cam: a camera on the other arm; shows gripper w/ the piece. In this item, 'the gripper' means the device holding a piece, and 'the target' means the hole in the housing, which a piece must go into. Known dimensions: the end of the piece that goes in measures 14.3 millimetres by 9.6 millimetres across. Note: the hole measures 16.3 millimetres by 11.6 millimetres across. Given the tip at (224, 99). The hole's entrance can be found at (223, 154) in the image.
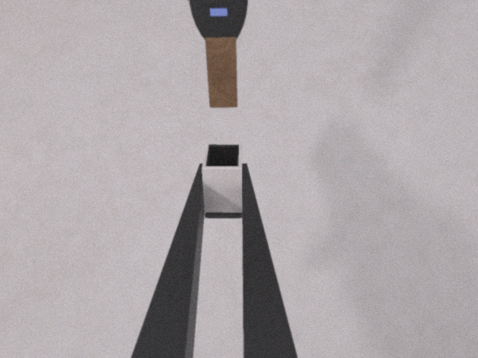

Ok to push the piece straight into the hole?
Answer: No. Shift the piece 0.9 mm left and 8.7 mm away from the camera. Then guide it straight in.

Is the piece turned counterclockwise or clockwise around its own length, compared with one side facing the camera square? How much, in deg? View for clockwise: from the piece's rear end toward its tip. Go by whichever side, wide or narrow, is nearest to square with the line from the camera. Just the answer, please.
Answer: Clockwise, 2°

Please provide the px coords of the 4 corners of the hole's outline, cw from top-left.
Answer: (210, 145), (237, 145), (236, 165), (207, 165)

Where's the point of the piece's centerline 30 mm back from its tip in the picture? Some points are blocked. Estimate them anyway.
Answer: (220, 9)

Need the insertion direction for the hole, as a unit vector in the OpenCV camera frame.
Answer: [0.00, 0.83, 0.56]

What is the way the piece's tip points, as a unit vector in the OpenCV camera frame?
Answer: [0.02, 0.81, 0.58]

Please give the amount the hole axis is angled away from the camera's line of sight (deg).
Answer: 60°

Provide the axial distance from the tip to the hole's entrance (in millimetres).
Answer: 27.9 mm

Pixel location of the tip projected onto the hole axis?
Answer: (221, 90)

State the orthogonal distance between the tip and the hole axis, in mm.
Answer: 8.7 mm
